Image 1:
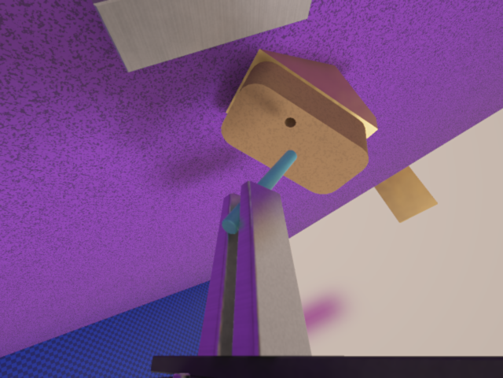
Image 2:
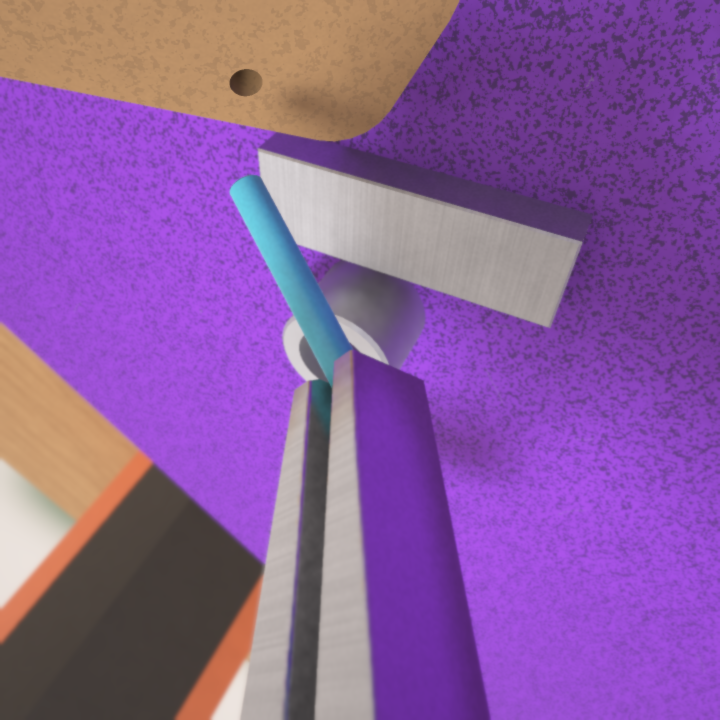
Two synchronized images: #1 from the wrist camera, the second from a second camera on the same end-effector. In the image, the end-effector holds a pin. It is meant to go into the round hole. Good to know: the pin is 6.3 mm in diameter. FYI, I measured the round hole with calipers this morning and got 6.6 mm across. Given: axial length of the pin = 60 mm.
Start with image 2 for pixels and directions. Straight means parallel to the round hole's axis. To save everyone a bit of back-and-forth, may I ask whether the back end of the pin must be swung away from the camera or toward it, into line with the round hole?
Toward

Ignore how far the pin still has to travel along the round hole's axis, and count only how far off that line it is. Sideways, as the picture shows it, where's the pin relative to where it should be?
Too far left

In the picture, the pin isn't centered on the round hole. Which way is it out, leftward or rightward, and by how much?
Leftward, 4 mm

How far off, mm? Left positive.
4 mm

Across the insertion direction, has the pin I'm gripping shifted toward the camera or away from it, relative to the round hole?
It has shifted toward the camera.

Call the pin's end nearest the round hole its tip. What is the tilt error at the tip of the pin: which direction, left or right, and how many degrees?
Left, 15°
